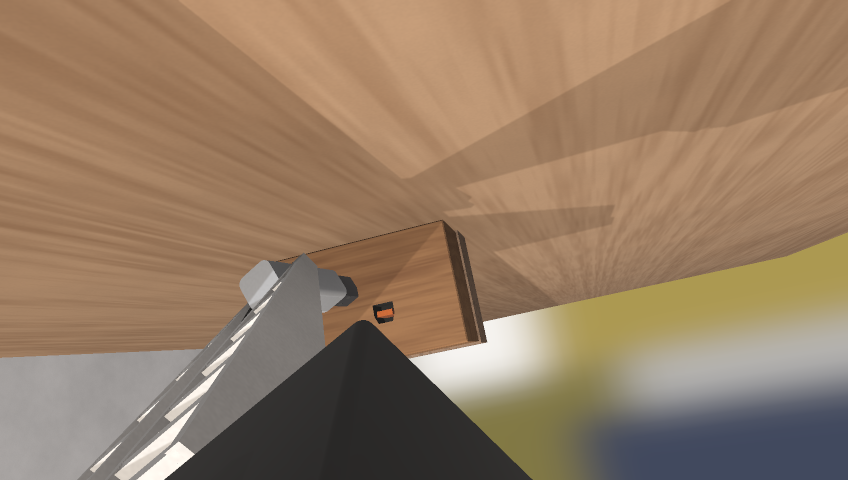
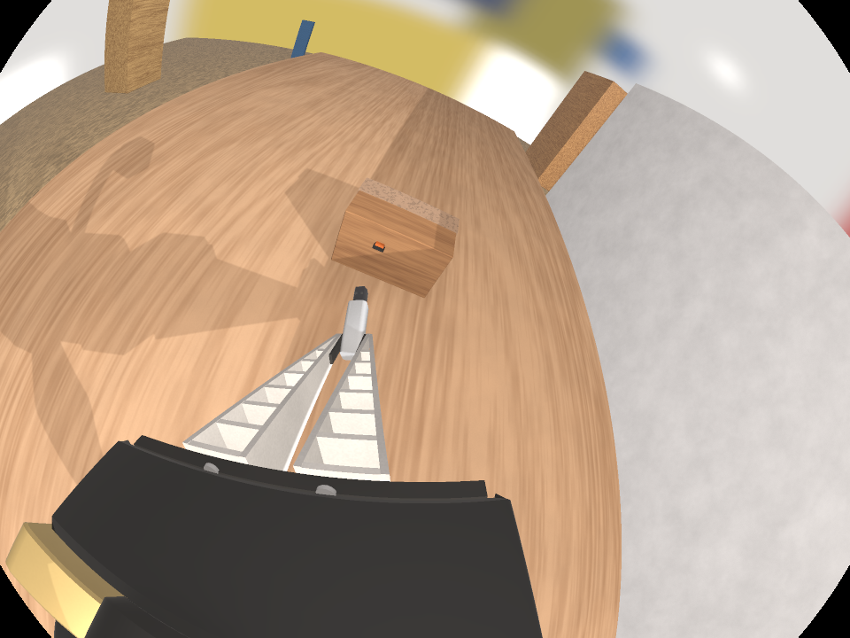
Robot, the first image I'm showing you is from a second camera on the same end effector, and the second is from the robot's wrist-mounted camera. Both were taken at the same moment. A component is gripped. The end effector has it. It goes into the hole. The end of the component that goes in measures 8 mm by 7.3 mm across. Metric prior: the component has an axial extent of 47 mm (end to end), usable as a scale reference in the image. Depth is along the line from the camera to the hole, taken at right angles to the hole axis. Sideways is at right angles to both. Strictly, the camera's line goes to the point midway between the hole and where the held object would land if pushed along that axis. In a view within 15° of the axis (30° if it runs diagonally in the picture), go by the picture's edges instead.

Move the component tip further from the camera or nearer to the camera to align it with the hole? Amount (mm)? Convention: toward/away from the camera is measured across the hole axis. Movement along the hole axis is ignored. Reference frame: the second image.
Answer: 5 mm nearer
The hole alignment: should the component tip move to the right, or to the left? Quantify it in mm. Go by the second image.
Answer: 0 mm
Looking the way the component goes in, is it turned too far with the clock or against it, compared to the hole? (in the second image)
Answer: Against it
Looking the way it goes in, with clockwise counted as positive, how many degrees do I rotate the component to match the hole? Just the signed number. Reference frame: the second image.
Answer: +24
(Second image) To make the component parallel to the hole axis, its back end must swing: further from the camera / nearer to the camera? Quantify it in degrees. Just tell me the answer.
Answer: 1° nearer
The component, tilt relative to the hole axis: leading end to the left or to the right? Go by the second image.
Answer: Left
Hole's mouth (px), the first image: [384, 312]
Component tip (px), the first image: [347, 292]
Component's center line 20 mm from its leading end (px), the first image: [314, 289]
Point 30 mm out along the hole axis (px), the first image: [359, 309]
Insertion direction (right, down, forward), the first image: [0.23, 0.15, 0.96]
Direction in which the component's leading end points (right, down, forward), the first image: [0.38, 0.12, 0.92]
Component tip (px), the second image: [361, 289]
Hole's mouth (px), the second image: [379, 246]
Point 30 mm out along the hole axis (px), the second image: [367, 274]
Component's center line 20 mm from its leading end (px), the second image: [356, 315]
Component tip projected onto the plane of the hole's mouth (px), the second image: [376, 251]
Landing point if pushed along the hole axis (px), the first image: [381, 300]
